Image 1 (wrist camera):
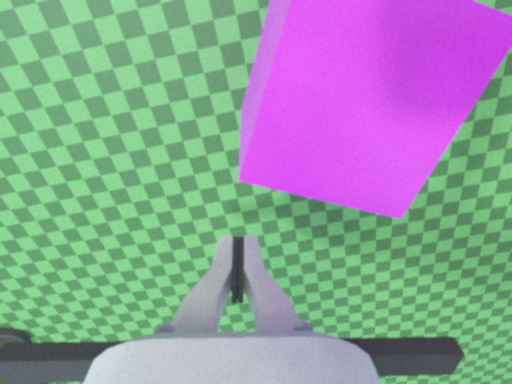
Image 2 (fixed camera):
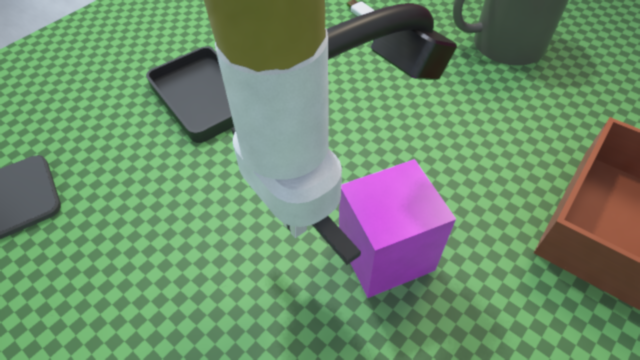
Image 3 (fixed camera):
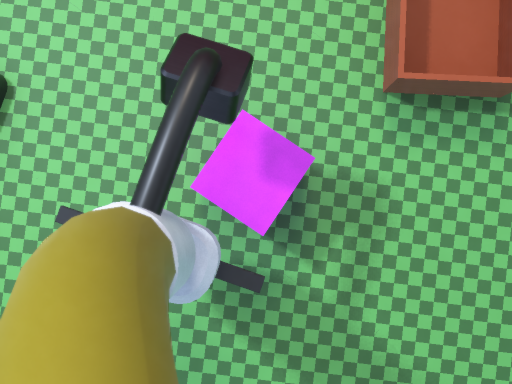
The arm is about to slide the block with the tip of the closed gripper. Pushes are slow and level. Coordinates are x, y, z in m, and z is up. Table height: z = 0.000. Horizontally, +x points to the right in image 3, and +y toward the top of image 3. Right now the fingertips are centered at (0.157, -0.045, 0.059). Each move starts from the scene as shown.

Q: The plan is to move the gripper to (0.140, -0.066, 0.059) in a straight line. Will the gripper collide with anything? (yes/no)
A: no

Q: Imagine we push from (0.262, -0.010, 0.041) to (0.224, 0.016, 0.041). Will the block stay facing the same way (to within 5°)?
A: No.

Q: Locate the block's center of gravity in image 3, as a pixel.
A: (253, 176)
